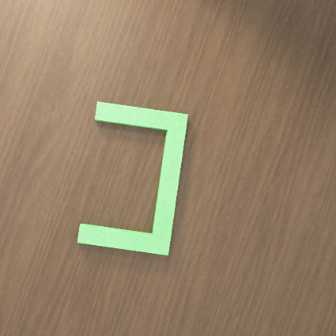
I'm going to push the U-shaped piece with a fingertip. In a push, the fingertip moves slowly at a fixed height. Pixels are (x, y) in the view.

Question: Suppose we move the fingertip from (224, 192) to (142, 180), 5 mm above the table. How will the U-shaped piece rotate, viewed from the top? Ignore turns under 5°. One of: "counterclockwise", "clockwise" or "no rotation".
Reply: no rotation
